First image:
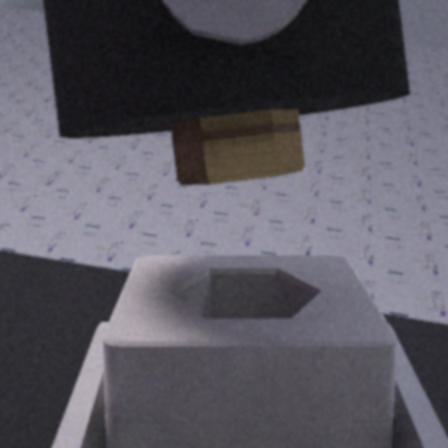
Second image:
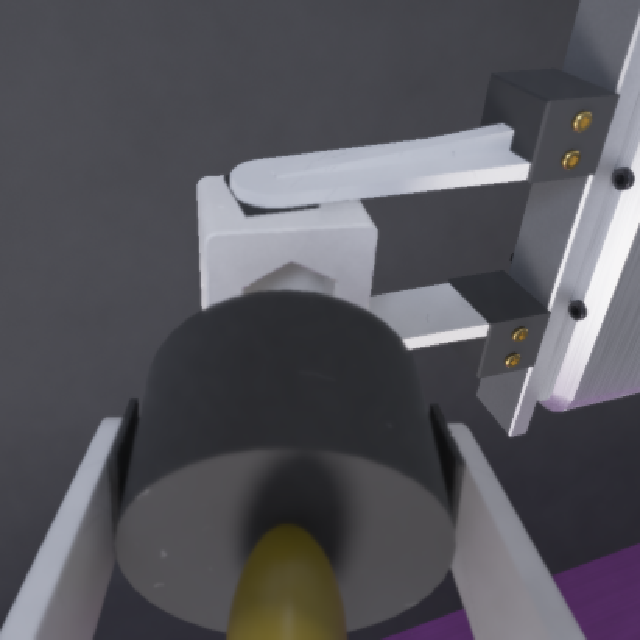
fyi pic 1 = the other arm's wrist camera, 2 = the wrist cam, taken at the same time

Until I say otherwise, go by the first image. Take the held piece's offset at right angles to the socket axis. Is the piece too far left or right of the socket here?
left
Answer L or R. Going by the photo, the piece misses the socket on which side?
L
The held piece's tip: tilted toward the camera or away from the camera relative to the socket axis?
toward
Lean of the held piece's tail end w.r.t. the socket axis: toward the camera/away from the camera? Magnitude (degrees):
9° away
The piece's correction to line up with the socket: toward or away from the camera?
Toward
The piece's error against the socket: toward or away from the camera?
Away
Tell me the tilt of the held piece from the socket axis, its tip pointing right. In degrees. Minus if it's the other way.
7
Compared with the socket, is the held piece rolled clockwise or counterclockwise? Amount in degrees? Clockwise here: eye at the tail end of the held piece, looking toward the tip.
1° counterclockwise
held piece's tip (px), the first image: (241, 178)
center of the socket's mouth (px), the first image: (245, 290)
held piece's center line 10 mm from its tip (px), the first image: (233, 108)
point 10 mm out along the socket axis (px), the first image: (245, 221)
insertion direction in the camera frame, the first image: [0.00, 0.99, 0.15]
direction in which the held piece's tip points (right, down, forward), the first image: [0.12, 0.99, 0.00]
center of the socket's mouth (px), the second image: (289, 308)
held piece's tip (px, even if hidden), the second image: (282, 364)
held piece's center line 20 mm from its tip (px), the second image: (283, 466)
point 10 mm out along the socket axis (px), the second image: (299, 341)
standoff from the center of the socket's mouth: 0.015 m
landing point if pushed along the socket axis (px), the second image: (268, 311)
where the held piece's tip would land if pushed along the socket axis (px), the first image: (241, 280)
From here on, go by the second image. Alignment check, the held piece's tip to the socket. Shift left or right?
right
